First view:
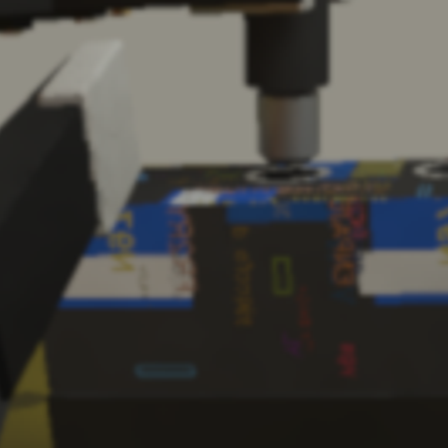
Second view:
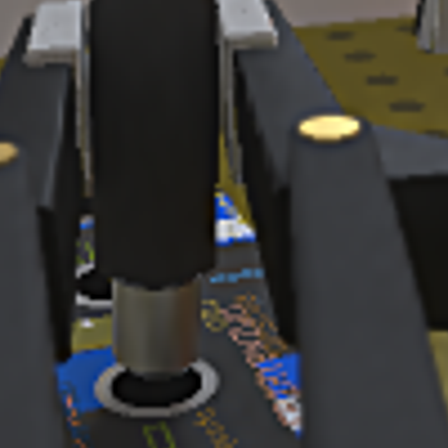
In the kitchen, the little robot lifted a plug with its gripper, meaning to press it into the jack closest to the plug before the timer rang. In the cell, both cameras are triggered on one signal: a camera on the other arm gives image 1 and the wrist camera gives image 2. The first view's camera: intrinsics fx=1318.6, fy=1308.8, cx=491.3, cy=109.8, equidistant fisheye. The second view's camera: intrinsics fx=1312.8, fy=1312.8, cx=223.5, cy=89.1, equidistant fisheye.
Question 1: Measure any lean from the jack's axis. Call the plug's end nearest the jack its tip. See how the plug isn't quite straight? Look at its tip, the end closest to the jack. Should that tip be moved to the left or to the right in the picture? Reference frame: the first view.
Right
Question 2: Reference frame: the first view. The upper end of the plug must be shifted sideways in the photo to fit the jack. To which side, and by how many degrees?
Left, 2°
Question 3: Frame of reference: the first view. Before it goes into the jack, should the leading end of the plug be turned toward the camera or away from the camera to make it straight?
toward
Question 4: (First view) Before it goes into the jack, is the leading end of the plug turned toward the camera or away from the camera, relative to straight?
away
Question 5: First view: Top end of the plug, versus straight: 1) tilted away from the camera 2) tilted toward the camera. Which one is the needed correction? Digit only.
1
